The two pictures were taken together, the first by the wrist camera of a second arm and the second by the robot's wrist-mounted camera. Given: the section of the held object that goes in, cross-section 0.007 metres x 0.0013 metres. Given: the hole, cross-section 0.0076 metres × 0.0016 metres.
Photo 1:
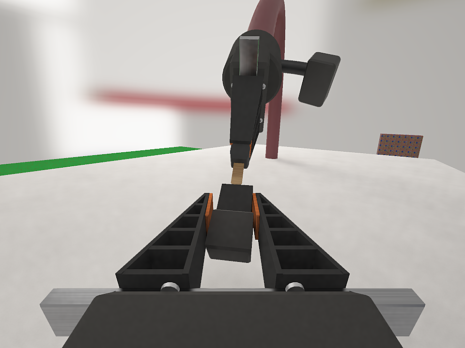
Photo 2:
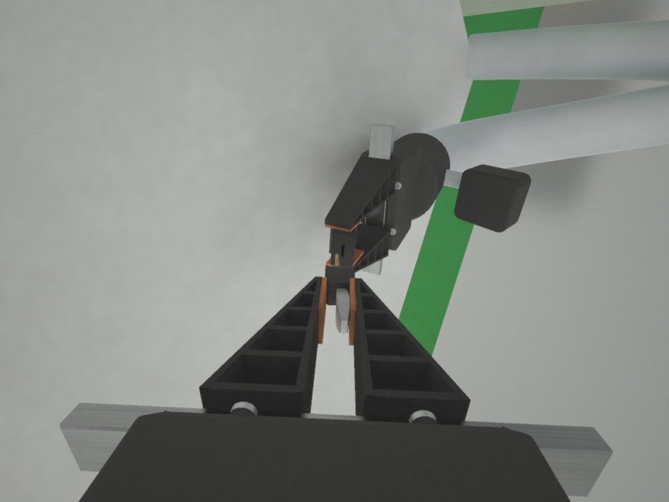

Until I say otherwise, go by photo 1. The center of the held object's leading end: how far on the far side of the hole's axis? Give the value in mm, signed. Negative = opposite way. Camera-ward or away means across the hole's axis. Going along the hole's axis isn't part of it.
3.2
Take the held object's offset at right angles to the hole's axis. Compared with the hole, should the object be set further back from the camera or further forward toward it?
Further forward
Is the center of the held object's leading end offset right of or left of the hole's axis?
Left
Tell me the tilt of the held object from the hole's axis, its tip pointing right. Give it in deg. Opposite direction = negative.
1
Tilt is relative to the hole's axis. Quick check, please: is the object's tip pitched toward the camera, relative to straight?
No
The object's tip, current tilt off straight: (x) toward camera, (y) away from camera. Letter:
y
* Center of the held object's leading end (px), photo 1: (236, 184)
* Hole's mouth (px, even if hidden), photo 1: (237, 190)
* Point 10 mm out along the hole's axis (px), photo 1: (239, 177)
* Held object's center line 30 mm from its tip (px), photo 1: (240, 150)
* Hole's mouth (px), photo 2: (342, 250)
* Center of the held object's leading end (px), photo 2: (336, 259)
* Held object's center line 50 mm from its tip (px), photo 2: (343, 322)
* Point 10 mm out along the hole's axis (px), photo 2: (342, 258)
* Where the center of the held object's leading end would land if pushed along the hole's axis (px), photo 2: (336, 253)
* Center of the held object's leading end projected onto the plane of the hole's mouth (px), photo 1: (234, 193)
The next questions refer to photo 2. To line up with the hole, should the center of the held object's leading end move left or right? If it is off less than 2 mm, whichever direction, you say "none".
Right
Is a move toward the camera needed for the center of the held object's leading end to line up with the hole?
Yes
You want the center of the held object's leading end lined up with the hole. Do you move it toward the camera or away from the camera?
Toward
